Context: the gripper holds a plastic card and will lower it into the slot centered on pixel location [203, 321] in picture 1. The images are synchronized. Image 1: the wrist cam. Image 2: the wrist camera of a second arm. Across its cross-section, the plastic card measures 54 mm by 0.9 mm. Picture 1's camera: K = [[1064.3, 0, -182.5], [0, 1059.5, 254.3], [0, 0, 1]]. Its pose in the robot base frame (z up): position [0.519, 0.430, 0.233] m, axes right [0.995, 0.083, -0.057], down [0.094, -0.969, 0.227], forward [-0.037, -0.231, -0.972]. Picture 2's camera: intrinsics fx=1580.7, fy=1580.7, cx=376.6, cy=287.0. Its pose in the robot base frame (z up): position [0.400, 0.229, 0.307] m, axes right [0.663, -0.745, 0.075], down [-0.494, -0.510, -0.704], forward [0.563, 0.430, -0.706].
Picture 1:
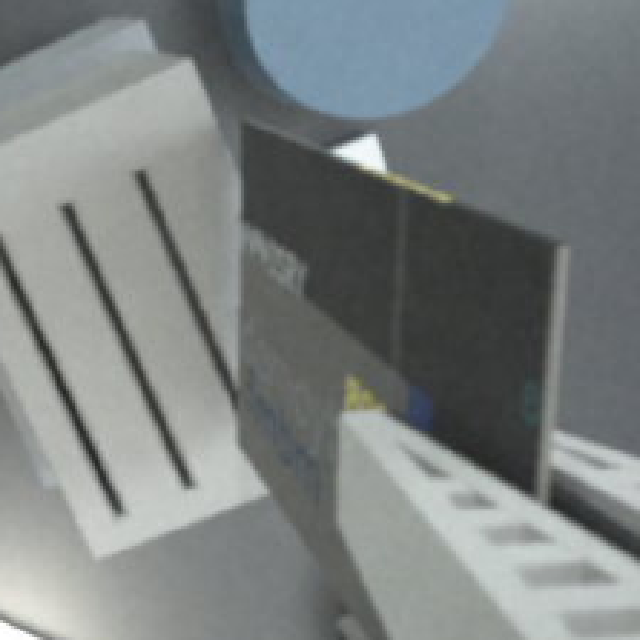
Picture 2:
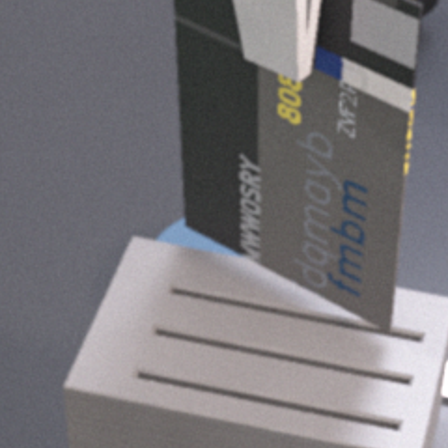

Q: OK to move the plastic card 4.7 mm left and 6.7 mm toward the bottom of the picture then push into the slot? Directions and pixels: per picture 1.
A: Not yet. Swing the plastic card's tail end 3° right, pivoting on its leading end. Turn it 21° counterclockwise, as seen from its tail end. Then make that move, and push it straight in.
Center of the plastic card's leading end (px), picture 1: [241, 287]
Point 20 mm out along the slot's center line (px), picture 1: [244, 361]
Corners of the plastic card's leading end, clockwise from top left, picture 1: [241, 127], [247, 127], [242, 435], [236, 436]
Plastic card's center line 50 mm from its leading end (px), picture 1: [364, 403]
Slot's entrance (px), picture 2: [295, 312]
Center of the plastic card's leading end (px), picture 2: [285, 277]
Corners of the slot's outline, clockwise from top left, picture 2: [175, 286], [418, 333], [417, 339], [173, 291]
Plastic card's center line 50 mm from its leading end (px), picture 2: [288, 102]
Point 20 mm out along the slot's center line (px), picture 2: [299, 245]
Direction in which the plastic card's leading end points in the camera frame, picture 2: [-0.06, 0.67, 0.74]
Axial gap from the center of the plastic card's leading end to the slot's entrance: 2.7 mm
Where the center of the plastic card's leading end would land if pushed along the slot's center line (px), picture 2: [285, 286]
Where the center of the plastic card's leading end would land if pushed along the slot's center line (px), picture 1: [236, 282]
